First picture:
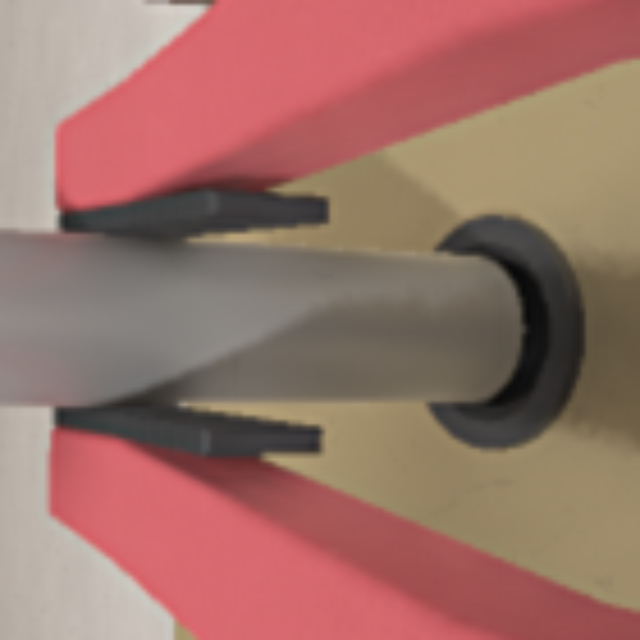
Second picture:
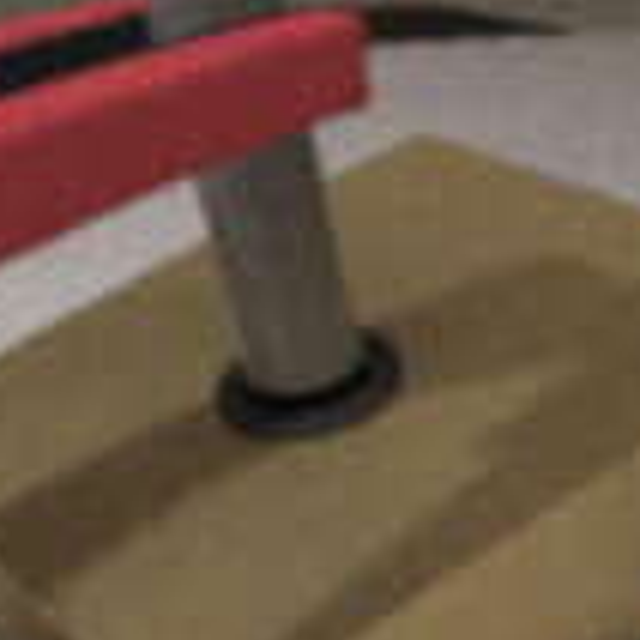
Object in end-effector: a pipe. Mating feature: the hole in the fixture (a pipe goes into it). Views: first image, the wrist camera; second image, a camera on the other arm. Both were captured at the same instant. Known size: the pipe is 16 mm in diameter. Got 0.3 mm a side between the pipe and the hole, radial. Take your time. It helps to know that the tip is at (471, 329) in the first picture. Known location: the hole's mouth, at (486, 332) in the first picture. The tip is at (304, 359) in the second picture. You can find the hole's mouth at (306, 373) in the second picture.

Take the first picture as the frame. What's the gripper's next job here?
It's lined up and straight, so guide it straight in.
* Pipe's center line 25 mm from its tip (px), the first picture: (298, 324)
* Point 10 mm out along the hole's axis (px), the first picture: (422, 330)
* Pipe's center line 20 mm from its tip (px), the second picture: (271, 229)
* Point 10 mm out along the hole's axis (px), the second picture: (290, 311)
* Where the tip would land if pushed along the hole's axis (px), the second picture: (307, 374)
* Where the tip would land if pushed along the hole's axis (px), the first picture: (486, 329)
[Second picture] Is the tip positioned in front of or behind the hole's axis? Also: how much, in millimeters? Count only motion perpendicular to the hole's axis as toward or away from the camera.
In front, 0.3 mm
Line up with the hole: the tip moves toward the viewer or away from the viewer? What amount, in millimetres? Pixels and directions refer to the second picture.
Away, 0.3 mm
